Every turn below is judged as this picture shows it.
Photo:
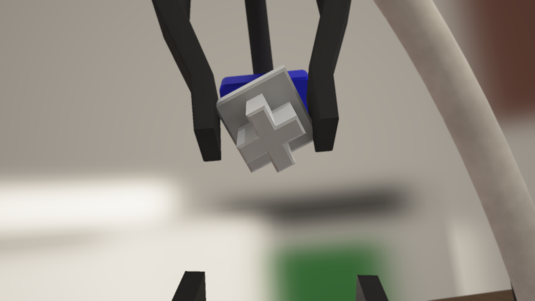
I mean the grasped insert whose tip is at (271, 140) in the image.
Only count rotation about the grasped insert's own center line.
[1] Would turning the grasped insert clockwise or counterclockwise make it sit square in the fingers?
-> Clockwise

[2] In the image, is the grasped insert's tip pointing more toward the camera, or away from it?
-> Toward
